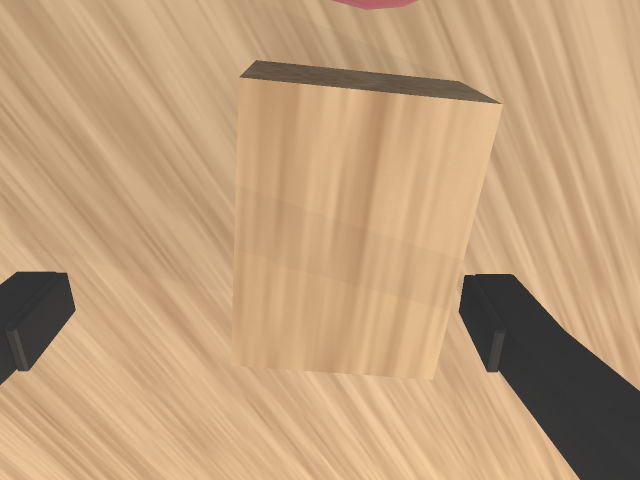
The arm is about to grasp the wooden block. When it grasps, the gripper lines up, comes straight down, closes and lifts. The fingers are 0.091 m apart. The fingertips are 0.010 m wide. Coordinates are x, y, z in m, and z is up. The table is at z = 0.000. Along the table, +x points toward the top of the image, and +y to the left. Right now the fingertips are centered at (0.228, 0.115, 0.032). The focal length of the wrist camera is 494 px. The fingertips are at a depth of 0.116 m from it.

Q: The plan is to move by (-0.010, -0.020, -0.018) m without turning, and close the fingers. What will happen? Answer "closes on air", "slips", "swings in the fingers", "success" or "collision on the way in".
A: success

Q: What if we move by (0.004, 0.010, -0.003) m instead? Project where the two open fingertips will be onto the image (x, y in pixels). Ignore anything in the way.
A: (32, 271) and (419, 274)

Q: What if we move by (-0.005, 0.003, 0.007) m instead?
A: (50, 325) and (452, 326)

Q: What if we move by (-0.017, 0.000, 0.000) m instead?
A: (87, 349) and (452, 350)
